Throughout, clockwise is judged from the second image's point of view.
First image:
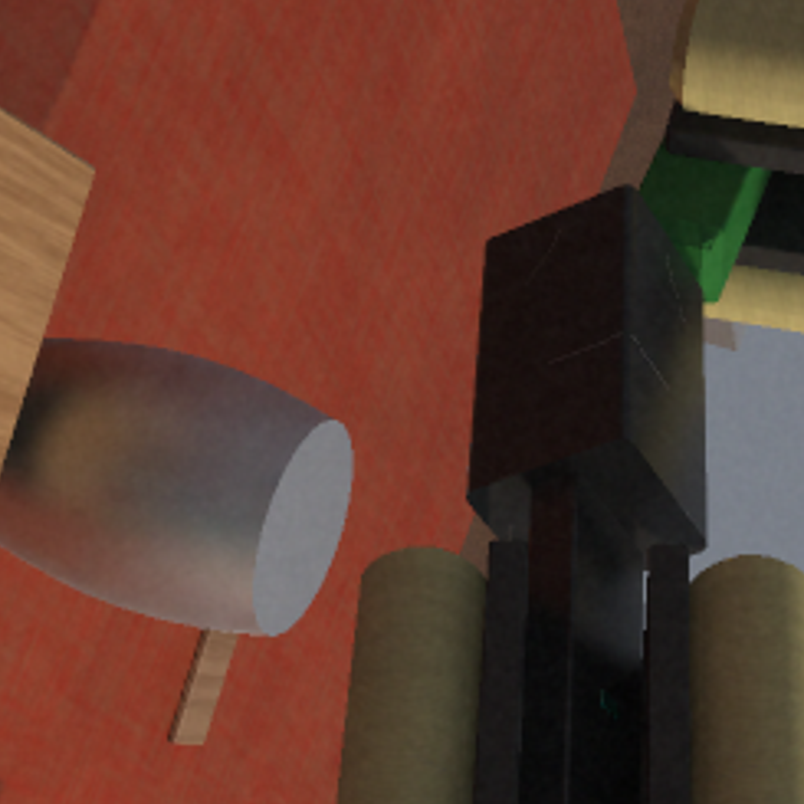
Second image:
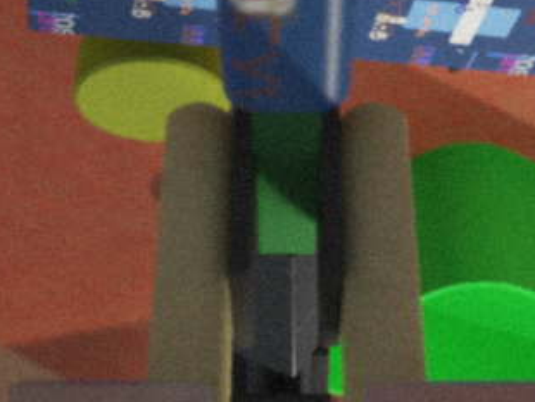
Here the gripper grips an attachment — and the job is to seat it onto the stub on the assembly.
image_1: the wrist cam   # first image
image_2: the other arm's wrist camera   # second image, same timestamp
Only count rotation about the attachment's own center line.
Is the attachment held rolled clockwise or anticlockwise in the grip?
clockwise
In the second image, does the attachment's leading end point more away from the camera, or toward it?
toward
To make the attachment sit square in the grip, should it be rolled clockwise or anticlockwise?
anticlockwise
